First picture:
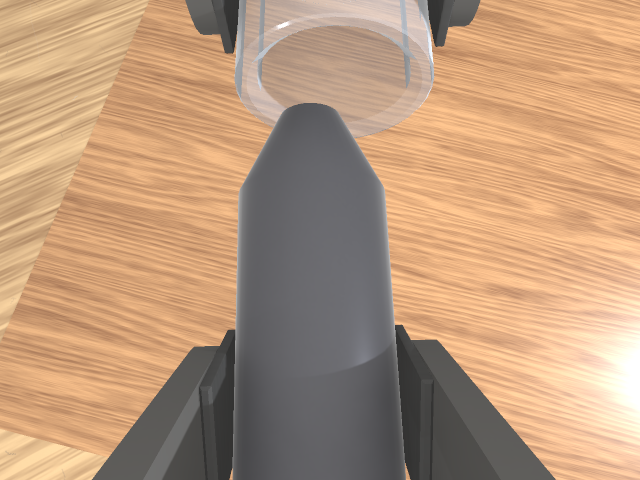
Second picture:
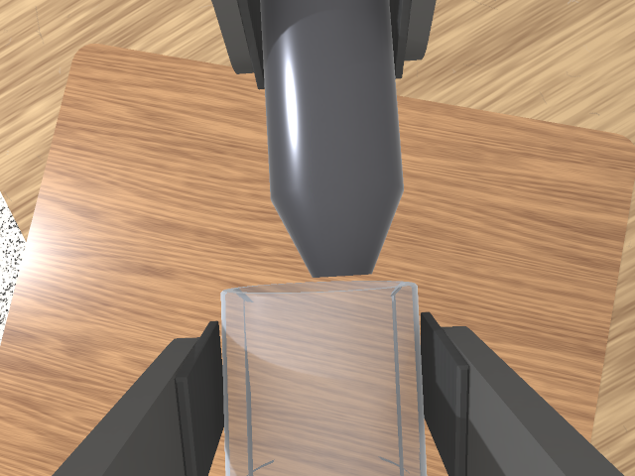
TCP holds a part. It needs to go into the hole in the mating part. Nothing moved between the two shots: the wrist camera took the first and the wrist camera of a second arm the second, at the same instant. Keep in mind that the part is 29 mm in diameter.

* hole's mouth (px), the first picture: [333, 90]
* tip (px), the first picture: [310, 120]
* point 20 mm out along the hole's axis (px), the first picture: [335, 185]
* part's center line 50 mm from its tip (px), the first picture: [316, 367]
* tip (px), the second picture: [342, 276]
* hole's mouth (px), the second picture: [318, 286]
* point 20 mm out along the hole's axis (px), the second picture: [315, 186]
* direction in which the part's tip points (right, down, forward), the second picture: [0.06, 0.99, -0.08]
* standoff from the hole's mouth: 1.5 mm
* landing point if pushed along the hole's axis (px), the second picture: [342, 283]
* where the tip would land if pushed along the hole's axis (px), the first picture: [310, 113]

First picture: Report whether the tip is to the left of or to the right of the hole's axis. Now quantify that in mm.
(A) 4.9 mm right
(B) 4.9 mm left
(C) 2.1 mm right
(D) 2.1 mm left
B

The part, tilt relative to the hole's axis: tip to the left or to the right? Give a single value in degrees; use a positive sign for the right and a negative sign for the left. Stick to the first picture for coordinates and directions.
-1

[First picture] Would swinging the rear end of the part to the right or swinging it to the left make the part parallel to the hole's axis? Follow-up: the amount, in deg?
left, 1 deg

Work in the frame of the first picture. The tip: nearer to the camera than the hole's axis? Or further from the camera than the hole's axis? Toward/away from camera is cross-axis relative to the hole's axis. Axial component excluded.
further

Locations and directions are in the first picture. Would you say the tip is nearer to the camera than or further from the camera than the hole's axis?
further

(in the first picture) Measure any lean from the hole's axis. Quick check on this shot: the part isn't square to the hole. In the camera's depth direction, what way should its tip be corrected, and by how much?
Away from the camera, 2°

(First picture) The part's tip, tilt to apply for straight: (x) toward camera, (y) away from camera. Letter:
y

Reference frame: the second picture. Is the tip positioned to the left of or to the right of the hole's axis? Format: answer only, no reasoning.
right

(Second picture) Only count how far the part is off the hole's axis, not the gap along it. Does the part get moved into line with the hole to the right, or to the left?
left
